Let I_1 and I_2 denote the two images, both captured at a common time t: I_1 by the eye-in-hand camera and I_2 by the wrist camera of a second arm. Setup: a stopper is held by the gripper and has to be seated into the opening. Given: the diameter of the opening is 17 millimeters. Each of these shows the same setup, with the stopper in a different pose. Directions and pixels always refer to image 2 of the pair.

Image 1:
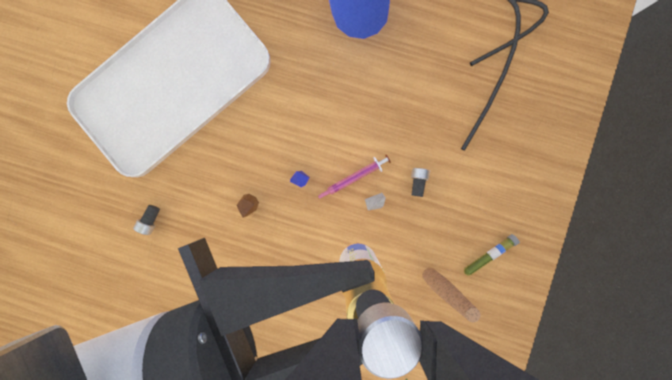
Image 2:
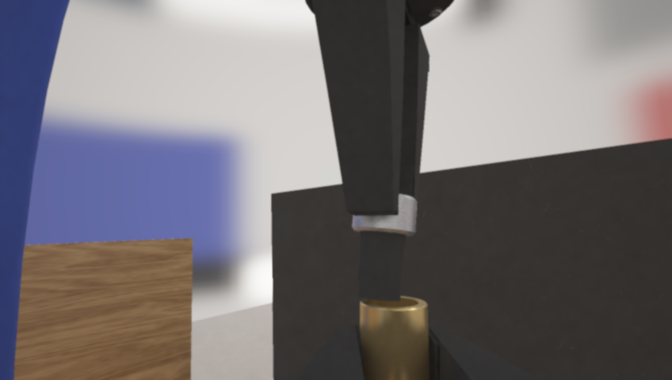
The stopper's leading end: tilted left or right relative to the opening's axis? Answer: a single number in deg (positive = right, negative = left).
-5
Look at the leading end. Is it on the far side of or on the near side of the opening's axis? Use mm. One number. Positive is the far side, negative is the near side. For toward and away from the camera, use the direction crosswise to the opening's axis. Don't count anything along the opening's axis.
1.3
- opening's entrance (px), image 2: [393, 301]
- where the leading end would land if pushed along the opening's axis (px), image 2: [378, 300]

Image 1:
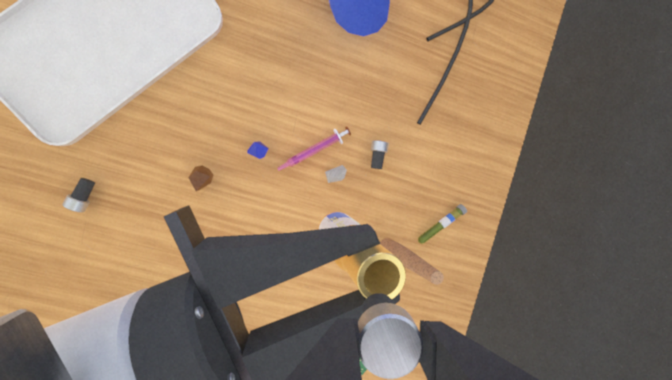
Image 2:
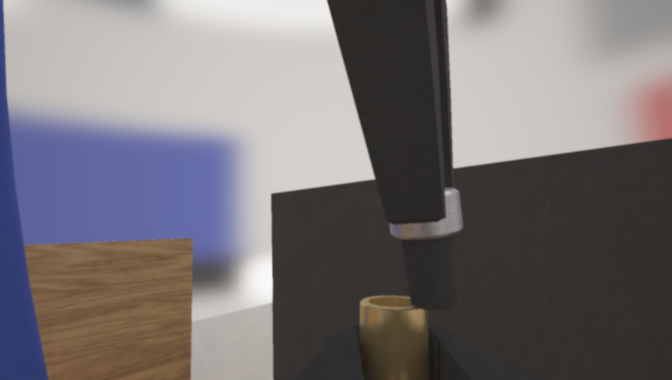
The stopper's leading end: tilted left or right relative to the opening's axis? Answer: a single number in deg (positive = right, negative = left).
5
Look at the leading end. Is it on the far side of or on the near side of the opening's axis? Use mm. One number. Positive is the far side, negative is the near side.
-4.2
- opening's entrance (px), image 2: [393, 301]
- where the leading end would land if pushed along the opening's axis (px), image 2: [434, 306]

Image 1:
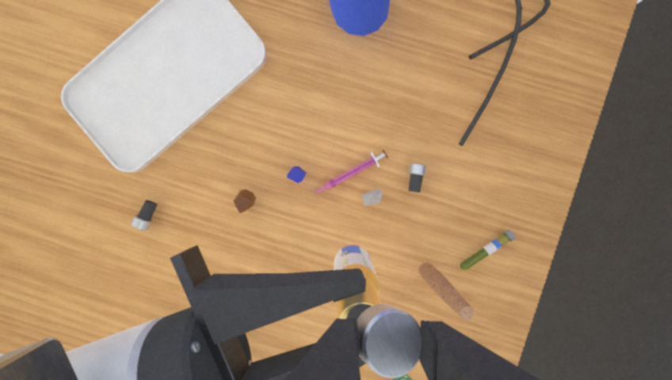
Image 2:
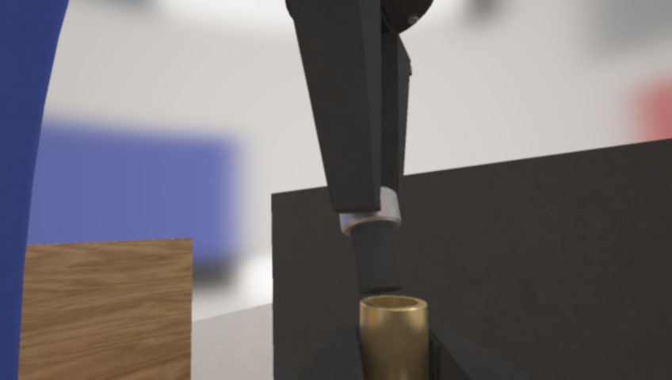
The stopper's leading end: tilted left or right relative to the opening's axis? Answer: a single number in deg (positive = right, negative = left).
8
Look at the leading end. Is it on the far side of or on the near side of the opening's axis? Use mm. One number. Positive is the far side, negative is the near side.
0.8
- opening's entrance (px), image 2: [393, 301]
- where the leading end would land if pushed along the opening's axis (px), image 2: [380, 300]

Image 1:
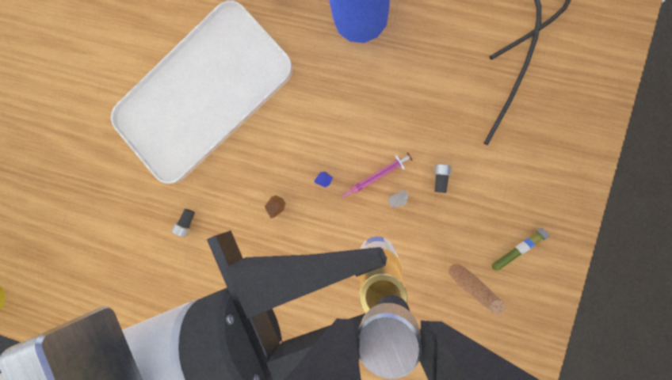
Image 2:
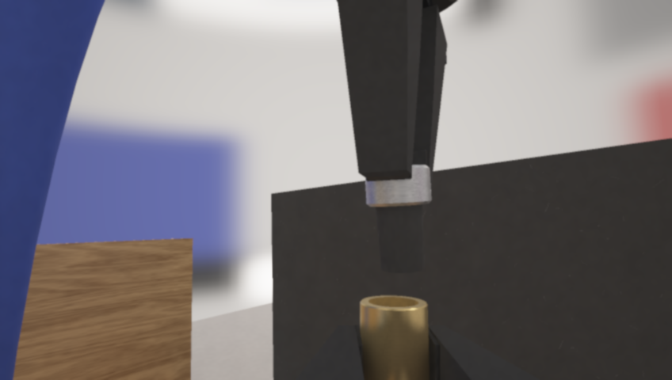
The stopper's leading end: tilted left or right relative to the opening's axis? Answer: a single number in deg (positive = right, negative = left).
2
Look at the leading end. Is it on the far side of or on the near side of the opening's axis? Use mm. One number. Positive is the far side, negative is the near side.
2.9
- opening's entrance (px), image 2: [393, 301]
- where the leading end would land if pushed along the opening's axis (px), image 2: [403, 300]
